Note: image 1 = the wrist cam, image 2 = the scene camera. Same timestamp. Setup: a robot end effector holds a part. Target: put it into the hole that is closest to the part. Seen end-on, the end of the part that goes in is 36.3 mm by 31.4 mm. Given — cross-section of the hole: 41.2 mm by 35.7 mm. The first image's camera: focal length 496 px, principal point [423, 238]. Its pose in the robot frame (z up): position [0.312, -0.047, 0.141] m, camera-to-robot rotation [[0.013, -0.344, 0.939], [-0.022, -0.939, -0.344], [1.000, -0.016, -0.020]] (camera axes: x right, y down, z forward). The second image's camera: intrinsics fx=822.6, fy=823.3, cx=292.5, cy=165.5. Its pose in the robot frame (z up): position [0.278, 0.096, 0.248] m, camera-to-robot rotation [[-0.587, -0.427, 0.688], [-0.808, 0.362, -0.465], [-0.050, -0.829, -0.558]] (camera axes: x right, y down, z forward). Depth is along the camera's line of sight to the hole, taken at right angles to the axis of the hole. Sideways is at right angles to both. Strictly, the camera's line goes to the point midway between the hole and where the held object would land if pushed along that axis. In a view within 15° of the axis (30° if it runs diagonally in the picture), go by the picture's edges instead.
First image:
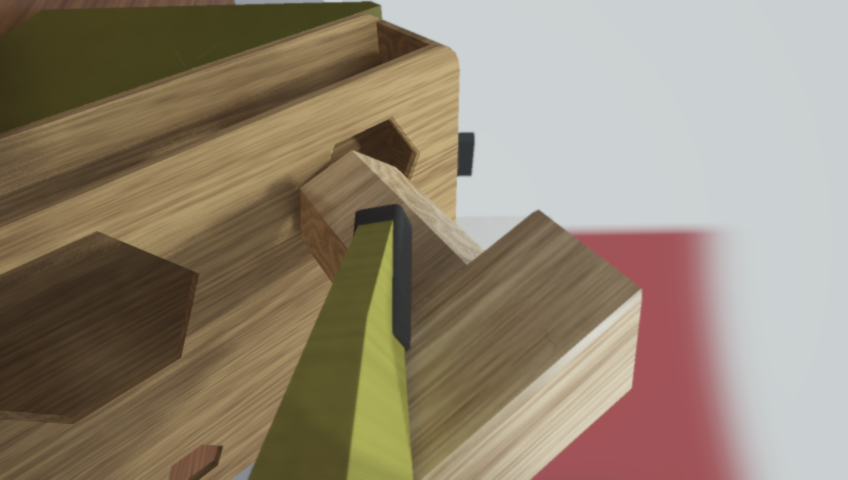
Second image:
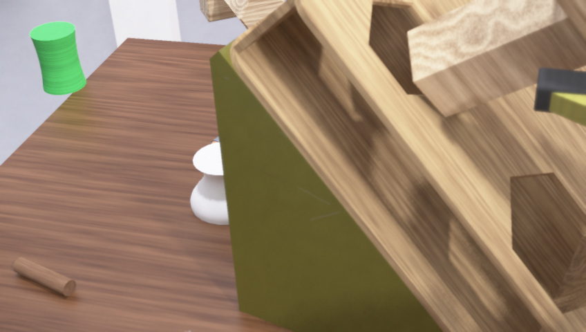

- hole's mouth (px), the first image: [370, 180]
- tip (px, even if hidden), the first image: [347, 200]
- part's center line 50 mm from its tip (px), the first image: [440, 307]
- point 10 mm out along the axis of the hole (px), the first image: [390, 194]
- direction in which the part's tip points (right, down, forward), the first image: [-0.55, -0.57, 0.61]
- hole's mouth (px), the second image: [410, 47]
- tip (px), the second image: [436, 69]
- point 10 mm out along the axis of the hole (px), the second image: [431, 32]
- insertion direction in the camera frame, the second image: [-0.60, 0.38, 0.70]
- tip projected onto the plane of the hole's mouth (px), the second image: [430, 72]
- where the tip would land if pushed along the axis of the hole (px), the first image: [342, 196]
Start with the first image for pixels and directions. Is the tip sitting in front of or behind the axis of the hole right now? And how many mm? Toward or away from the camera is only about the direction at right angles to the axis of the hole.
in front, 6 mm
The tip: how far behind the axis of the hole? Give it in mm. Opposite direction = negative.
-6
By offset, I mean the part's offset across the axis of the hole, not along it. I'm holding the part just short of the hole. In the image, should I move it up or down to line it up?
up
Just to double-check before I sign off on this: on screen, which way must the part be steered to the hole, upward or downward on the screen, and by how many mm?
Upward, 9 mm
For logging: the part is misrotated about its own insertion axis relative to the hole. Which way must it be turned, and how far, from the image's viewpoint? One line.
clockwise 19 degrees
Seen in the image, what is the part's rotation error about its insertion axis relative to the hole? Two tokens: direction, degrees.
anticlockwise 19
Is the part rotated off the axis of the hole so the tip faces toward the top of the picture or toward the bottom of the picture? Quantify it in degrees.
up, 7 deg
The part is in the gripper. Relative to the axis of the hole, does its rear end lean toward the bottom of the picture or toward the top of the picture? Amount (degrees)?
down, 7 deg
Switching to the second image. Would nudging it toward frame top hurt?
No
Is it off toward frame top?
No
